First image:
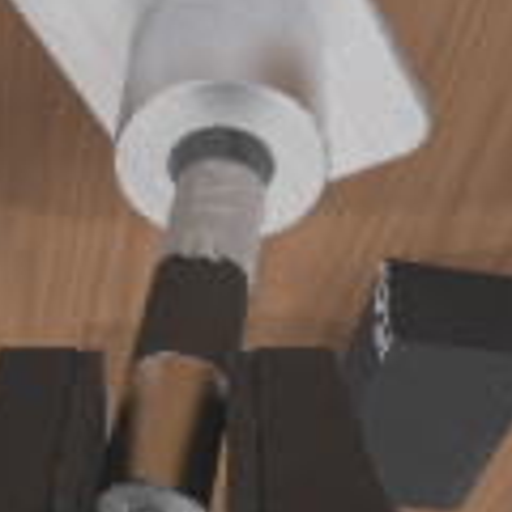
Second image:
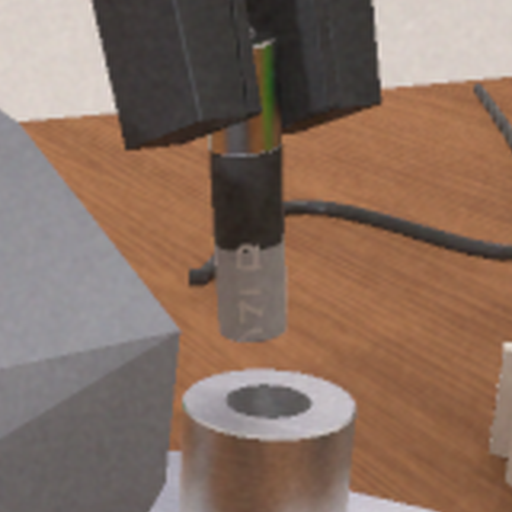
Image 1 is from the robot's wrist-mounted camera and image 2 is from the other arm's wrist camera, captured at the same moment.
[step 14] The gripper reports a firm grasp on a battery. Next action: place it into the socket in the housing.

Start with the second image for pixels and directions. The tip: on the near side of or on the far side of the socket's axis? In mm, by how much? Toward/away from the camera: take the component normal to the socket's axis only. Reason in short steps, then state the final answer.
The second image: tip at (252, 330), socket at (268, 401)
The first image: tip at (222, 191), socket at (221, 167)
Let g be the gap along the axis, d the offset away from the second image's camera, and s the offset to the right in the second image
s ≈ -3.0 mm
In the second image it looks 10.9 mm out along the axis: 0.92 g + 0.39 d = 10.9
In the first image it looks 2.8 mm out along the axis: 0.66 g - 0.58 d + 0.47 s = 2.8
Solving: g = 10.1 mm, d = 4.2 mm
Answer: Far side, 4.2 mm
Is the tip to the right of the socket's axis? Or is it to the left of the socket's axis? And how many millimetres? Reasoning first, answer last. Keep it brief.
Tip at (252, 330), socket at (268, 401)
Gap along the axis ≈ 10.1 mm
Pushed straight in, it lands at (249, 389)
Its miss has a component of 19.4 px left
Scale that way ≈ 6.44 px/mm
Offset = 19.4 / 6.44 = 3.0 mm
Answer: Left, 3.0 mm
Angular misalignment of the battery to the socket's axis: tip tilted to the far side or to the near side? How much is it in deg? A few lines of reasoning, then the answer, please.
If it were straight, the battery would be seen about 70° from end-on
It's seen about 66° from end-on
Its rear end leans 70 - 66 = 4° to the near side, so its tip points to the far side
Answer: Far side, 4°
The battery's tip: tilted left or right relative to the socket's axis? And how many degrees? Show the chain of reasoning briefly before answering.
Tip at (252, 330)
30 mm back along its center line: (245, 139)
If it were straight, that would be at (263, 135)
The difference has a component of 17.9 px left
At about 7.02 px/mm, that's 17.9 / 7.02 = 2.5 mm
Its rear end leans asin(2.5 / 30) = 5° that way, so its tip points right
Answer: Right, 5°
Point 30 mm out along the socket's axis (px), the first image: (210, 353)
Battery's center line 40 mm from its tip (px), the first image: (157, 479)
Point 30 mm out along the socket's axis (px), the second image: (280, 211)
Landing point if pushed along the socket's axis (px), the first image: (225, 135)
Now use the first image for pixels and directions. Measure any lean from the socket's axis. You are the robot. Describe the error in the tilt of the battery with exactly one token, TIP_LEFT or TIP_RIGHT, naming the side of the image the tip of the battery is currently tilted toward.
TIP_RIGHT
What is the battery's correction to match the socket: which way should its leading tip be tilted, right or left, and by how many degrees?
Left, 6 degrees
